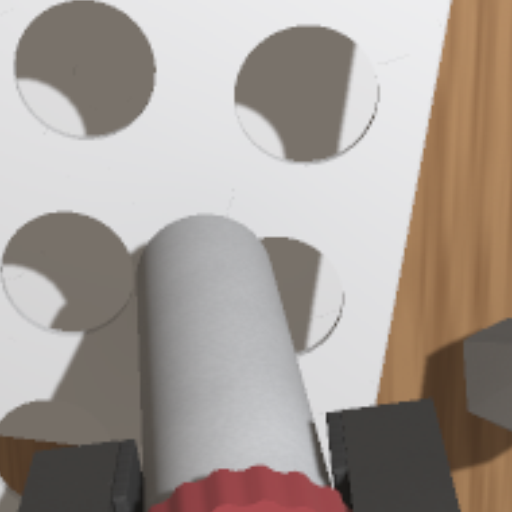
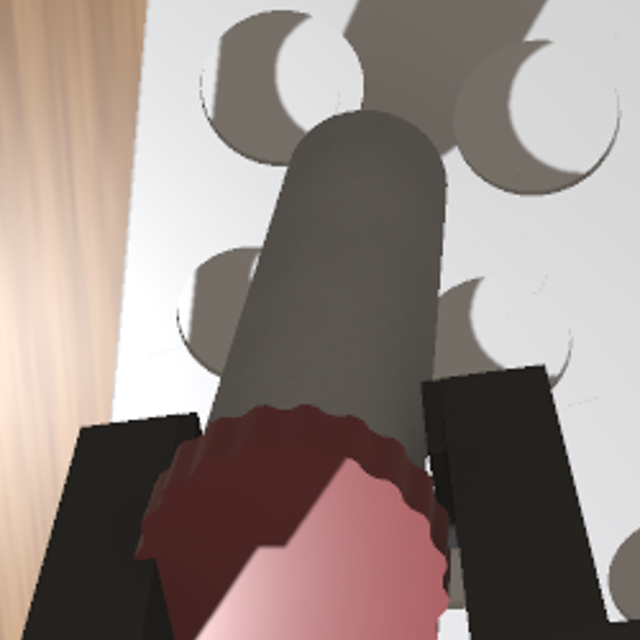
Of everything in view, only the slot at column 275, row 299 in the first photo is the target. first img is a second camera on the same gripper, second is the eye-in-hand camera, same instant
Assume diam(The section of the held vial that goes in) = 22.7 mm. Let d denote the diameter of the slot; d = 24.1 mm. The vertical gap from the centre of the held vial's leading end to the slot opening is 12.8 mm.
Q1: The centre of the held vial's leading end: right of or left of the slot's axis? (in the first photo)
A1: Left

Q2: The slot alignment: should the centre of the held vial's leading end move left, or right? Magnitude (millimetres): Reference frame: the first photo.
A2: 12.4 mm right

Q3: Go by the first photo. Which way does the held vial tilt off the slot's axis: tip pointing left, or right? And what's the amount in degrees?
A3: 5° left

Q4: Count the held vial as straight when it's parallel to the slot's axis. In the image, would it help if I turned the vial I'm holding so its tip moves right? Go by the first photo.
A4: Yes

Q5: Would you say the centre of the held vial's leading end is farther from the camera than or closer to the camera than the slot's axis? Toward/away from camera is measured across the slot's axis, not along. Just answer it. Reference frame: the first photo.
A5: Closer

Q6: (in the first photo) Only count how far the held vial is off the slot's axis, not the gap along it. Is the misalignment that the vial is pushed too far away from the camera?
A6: No

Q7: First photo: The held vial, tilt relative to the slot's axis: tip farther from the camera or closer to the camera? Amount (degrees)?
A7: 1° farther
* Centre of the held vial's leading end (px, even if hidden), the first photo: (203, 276)
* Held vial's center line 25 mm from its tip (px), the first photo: (213, 337)
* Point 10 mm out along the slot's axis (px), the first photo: (276, 323)
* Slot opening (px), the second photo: (282, 89)
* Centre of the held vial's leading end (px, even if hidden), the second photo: (366, 183)
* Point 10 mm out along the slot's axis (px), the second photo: (280, 111)
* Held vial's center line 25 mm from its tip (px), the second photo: (352, 255)
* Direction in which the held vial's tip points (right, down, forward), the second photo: [0.17, -0.41, 0.90]
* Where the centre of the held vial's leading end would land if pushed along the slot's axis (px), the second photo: (365, 152)
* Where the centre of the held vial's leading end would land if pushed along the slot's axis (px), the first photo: (205, 248)

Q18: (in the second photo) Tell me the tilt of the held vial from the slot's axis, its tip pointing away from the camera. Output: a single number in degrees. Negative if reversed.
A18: -1

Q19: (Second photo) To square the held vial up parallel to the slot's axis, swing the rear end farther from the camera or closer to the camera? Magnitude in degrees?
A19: 1° closer
